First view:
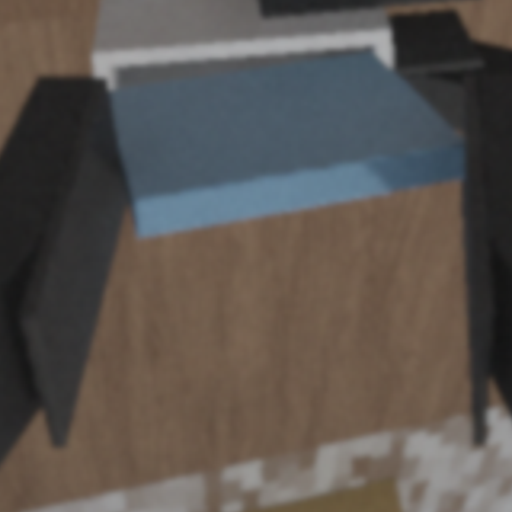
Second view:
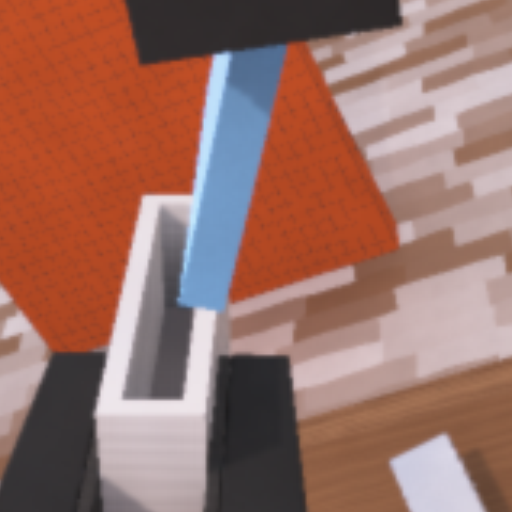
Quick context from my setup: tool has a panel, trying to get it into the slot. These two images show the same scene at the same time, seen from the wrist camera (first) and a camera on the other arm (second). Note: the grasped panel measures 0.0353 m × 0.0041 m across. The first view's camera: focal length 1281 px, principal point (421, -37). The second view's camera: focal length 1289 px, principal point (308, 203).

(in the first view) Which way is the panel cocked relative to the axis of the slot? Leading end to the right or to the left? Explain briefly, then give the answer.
Leading end at (244, 84)
30 mm back along its center line: (293, 164)
If it were straight, that would be at (252, 218)
The difference has a component of 44.2 px to the right
At about 9.26 px/mm, that's 44.2 / 9.26 = 4.8 mm
Its back end leans asin(4.8 / 30) = 9° that way, so its leading end points to the left
Answer: Left
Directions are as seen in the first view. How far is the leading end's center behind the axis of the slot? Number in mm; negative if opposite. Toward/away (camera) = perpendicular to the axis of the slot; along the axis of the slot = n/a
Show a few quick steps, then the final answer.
The first view: leading end at (244, 84), slot at (246, 73)
The second view: leading end at (214, 189), slot at (170, 290)
Let g be the gap along the axis, d the offset away from the first view's camera, and s the offset to the right in the first view
s ≈ -0.4 mm
In the first view it looks 1.5 mm out along the axis: 0.48 g + 0.88 d = 1.5
In the second view it looks 10.0 mm out along the axis: 0.83 g + 0.07 d - 0.55 s = 10.0
Solving: g = 12.2 mm, d = -5.0 mm
Answer: -5.0
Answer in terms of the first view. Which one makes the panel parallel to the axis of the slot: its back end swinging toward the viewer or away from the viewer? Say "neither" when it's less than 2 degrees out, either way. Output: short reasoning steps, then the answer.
Leading end at (244, 84)
30 mm back along its center line: (293, 164)
If it were straight, that would be at (252, 218)
The difference has a component of 45.2 px toward the viewer
At about 7.75 px/mm, that's 45.2 / 7.75 = 5.8 mm
Its back end leans asin(5.8 / 30) = 11° that way, so its leading end points away from the viewer
Answer: Away
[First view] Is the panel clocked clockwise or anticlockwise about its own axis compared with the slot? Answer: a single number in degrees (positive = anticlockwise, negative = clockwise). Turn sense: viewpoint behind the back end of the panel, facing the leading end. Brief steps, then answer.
Across its leading end, its midline runs from (106, 105) to (374, 65)
Matched to the slot, that would run from (106, 105) to (374, 65)
So it's rolled about 0°
Answer: 0
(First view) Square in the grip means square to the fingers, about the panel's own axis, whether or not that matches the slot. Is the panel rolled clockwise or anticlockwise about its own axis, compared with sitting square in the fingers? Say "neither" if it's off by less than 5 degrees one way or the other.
neither
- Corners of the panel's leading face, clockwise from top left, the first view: (104, 90), (373, 50), (375, 80), (108, 121)
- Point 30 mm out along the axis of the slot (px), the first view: (253, 193)
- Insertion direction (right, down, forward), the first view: [-0.15, -0.40, 0.90]
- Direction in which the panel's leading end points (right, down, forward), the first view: [-0.31, -0.20, 0.93]
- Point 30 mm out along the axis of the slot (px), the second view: (158, 25)
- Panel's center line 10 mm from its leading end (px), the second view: (231, 110)
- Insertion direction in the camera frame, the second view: [-0.02, 0.87, 0.50]
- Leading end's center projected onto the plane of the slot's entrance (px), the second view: (216, 289)
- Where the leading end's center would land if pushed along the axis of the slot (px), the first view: (241, 42)
